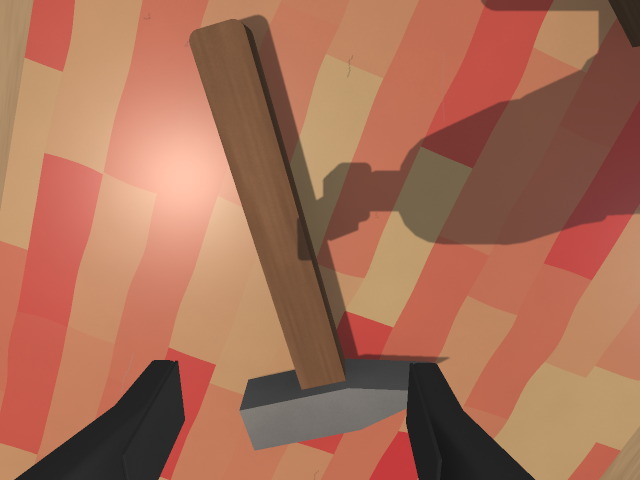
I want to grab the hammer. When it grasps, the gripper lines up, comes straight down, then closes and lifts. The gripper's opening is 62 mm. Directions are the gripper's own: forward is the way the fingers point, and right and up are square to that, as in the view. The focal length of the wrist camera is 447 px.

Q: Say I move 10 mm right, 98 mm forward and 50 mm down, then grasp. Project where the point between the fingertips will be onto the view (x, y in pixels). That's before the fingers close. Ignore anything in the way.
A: [331, 352]

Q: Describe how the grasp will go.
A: It's held firmly, and lifts cleanly.

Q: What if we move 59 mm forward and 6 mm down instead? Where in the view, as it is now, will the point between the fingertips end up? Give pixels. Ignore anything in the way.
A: [306, 310]

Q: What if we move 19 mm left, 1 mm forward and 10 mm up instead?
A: [222, 358]

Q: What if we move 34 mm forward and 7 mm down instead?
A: [302, 347]

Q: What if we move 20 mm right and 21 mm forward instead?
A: [360, 350]
